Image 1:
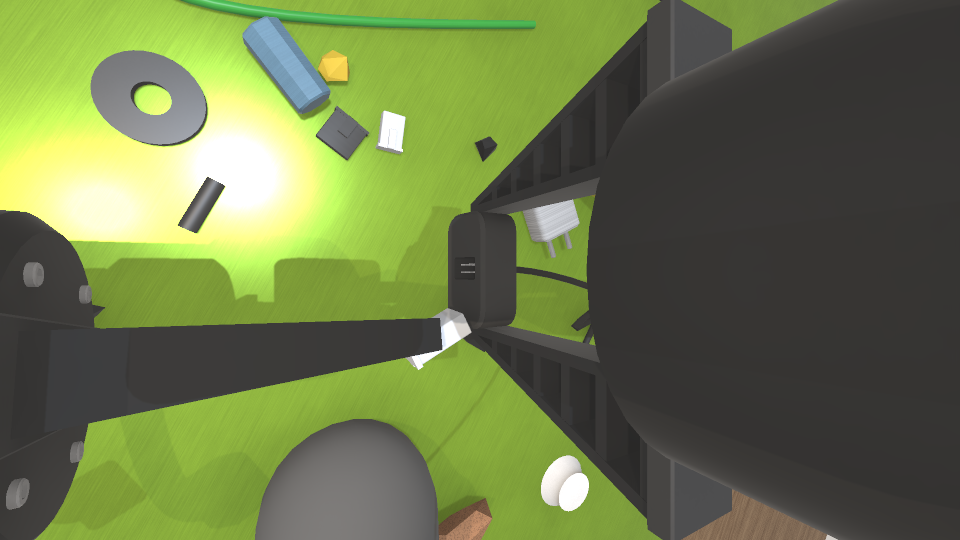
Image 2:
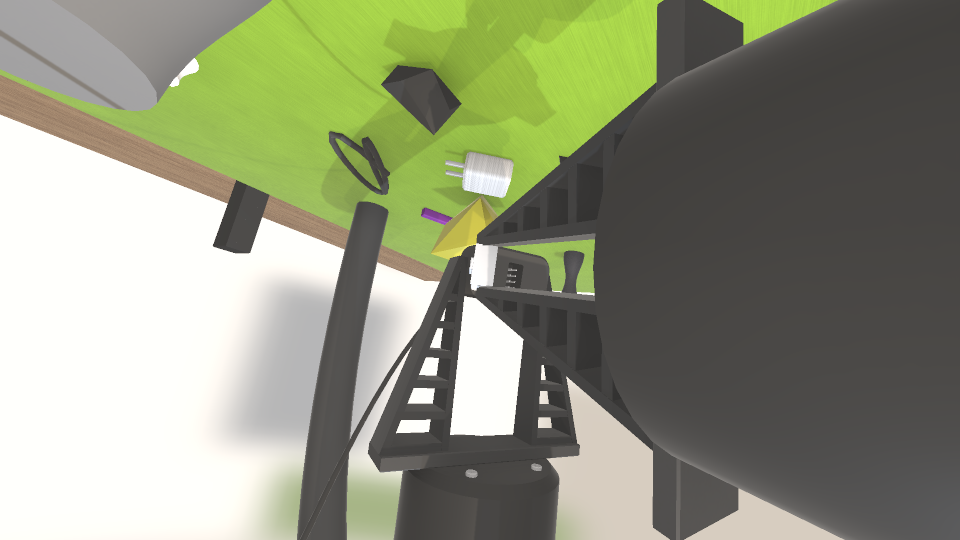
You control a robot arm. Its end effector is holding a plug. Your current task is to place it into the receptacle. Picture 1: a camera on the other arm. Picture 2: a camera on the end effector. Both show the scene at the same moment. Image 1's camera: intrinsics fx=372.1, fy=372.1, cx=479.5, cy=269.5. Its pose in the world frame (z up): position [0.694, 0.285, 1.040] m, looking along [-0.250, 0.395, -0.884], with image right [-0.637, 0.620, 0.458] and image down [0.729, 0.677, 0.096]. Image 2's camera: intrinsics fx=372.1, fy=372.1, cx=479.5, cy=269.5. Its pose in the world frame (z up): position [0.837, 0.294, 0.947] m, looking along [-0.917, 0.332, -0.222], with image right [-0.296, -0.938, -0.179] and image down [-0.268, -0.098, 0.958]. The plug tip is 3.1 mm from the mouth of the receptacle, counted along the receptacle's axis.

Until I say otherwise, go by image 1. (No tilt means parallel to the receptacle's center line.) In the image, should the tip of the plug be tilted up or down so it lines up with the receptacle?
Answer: down

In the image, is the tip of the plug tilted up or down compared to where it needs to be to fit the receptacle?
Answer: up

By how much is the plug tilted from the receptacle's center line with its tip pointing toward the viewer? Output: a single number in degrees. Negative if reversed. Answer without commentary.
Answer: 11

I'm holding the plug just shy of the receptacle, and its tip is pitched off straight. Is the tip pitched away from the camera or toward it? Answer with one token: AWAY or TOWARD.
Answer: TOWARD

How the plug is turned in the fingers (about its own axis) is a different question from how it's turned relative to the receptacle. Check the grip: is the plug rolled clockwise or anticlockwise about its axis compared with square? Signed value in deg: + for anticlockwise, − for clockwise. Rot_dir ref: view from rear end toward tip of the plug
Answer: -8

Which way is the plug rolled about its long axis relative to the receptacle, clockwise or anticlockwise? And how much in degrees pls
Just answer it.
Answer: 1° clockwise

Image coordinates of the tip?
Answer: [459, 319]

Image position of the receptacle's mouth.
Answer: [464, 268]

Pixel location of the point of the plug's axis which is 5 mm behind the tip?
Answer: [448, 326]

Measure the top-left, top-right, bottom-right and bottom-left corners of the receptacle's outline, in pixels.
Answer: [454, 257], [475, 256], [475, 280], [454, 279]

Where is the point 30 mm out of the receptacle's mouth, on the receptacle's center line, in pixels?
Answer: [391, 268]

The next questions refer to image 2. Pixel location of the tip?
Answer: [482, 275]

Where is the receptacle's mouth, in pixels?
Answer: [514, 278]

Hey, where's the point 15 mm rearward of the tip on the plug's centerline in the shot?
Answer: [483, 268]

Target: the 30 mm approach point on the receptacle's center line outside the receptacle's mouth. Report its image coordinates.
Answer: [553, 281]

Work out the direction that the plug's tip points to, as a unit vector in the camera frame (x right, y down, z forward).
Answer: [-0.03, 0.20, 0.98]

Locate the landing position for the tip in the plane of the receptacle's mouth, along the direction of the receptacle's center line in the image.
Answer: [479, 275]

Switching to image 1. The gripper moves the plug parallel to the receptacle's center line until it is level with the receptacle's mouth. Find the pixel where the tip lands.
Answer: [466, 319]

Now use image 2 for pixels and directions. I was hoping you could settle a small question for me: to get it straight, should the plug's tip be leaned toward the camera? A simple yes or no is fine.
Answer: Yes

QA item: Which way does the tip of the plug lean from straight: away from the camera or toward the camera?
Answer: The tip leans 27° away from the camera.
